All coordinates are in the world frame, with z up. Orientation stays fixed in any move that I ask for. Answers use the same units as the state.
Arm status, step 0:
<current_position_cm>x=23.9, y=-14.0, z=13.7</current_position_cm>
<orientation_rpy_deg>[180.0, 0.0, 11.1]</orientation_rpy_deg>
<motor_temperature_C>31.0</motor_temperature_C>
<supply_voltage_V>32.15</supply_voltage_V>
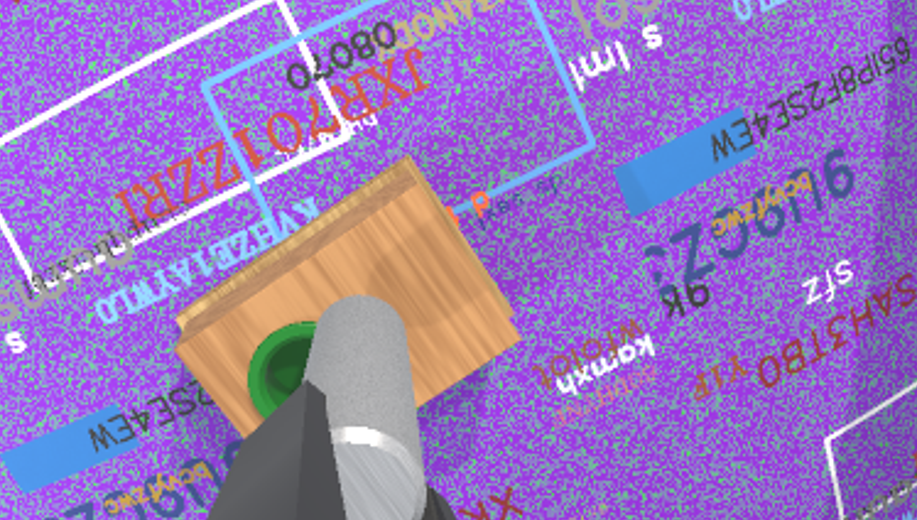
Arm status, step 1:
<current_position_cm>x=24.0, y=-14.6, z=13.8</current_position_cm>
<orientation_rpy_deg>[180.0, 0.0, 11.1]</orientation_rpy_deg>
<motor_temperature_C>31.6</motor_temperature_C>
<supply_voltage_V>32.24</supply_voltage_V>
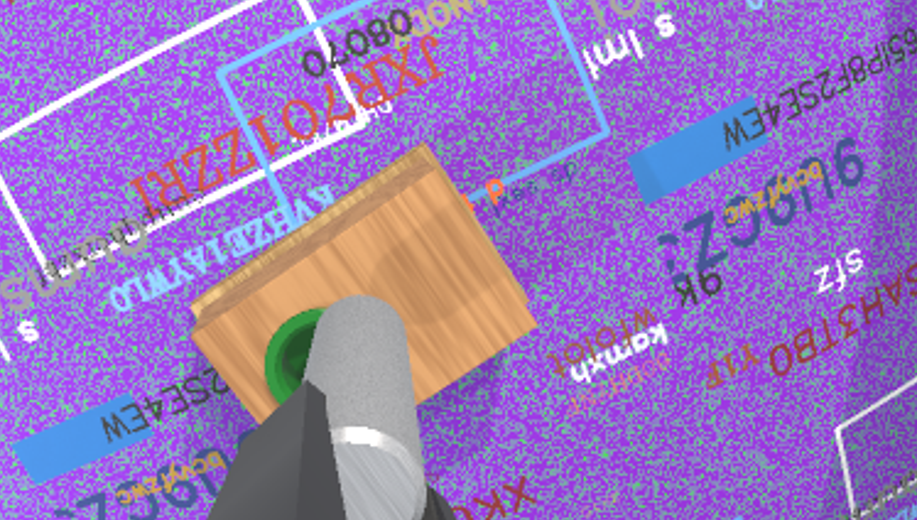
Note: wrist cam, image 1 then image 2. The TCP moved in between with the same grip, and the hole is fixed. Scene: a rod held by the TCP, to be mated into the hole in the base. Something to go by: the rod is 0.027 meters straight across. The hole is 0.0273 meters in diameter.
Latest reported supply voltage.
32.24 V
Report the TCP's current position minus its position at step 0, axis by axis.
x=0.1, y=-0.6, z=0.1
